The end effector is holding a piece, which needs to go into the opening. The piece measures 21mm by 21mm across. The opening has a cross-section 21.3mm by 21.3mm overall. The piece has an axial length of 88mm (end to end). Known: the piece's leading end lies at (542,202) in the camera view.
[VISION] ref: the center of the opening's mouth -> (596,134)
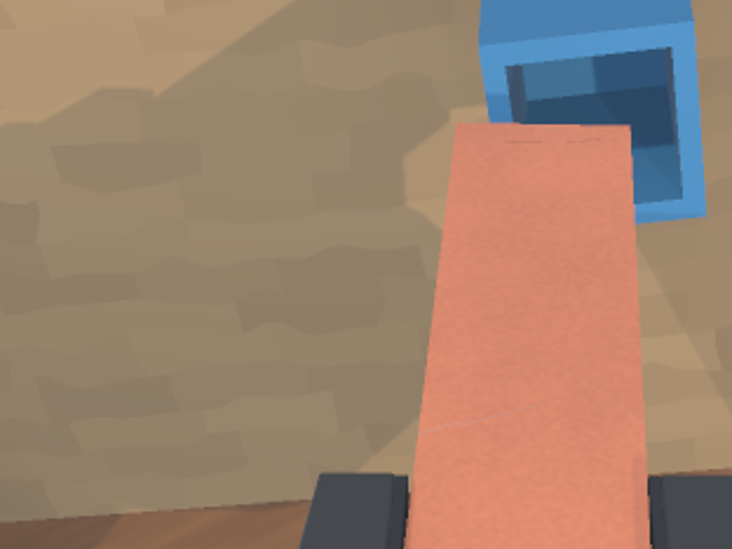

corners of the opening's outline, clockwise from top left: (504,66), (671,46), (683,198), (526,216)
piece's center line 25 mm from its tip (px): (538,310)
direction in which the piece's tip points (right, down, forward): [0.01, -0.66, 0.75]
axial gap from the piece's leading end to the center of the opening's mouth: 15.6 mm
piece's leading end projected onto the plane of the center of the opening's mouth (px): (542,146)
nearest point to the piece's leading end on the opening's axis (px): (599,190)
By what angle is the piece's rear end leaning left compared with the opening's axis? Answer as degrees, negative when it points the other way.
+1.2
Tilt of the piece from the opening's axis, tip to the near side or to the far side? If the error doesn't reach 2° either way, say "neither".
neither
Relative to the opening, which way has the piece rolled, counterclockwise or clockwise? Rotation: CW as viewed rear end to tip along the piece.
clockwise
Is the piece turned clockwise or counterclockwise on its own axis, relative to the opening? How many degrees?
7.5° clockwise
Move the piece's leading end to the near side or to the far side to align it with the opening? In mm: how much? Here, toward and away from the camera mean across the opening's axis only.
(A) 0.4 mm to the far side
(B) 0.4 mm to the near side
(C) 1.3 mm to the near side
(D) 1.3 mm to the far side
C
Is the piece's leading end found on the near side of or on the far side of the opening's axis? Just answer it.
far side
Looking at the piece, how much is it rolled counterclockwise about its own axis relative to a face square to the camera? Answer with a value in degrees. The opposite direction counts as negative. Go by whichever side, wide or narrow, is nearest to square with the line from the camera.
+1.3
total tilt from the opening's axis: 1.4°
